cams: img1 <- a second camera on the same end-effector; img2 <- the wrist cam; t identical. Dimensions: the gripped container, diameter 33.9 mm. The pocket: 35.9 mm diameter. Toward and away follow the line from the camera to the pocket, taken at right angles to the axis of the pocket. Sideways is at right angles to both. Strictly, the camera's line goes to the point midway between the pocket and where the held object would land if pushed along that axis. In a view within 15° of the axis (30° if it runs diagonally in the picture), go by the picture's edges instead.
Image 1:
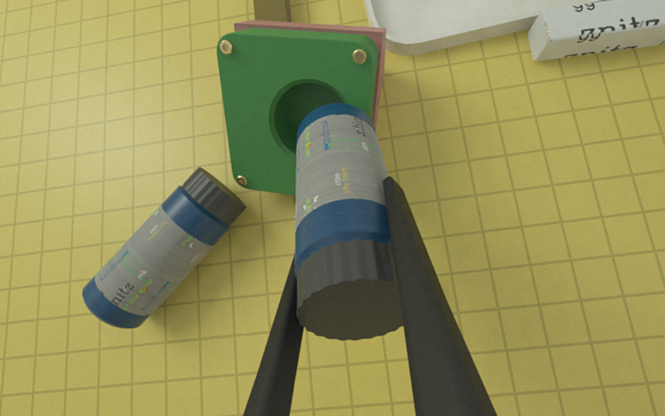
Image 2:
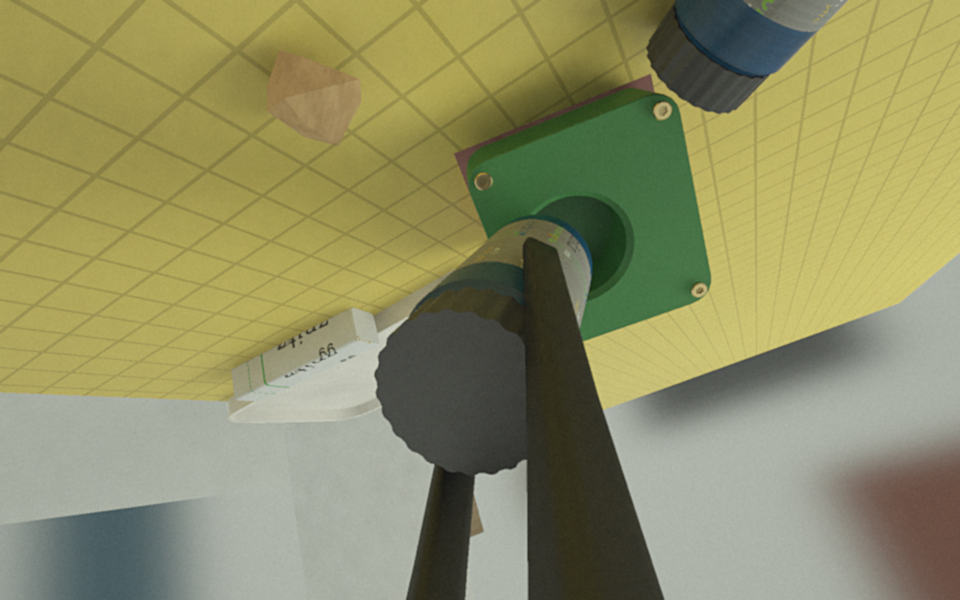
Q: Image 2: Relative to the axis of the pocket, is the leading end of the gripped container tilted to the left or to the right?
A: Right
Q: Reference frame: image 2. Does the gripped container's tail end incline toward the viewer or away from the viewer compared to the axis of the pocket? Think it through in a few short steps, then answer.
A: Leading end at (538, 265)
50 mm back along its center line: (503, 323)
If it were straight, that would be at (571, 347)
The difference has a component of 44.8 px toward the viewer
At about 3.7 px/mm, that's 44.8 / 3.7 = 12.1 mm
Its tail end leans asin(12.1 / 50) = 14° that way, so its leading end points away from the viewer
Final answer: Toward
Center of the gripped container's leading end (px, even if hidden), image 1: (336, 136)
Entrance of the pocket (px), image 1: (310, 124)
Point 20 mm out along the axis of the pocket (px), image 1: (298, 140)
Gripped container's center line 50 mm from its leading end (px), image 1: (346, 220)
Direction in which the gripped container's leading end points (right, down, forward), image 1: [-0.06, -0.70, 0.71]
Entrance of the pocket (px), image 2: (574, 250)
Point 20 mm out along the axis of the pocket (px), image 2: (589, 274)
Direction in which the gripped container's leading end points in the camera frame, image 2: [0.27, -0.33, 0.91]
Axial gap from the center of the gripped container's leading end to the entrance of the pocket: 6.0 mm
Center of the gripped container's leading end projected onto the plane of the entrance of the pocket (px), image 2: (536, 258)
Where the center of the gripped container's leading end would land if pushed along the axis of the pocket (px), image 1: (338, 132)
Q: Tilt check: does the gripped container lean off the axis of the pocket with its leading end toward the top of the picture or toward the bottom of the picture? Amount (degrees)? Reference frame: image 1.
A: Up, 13°
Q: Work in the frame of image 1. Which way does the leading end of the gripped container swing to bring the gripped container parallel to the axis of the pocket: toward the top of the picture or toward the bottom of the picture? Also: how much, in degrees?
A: Down, 13°
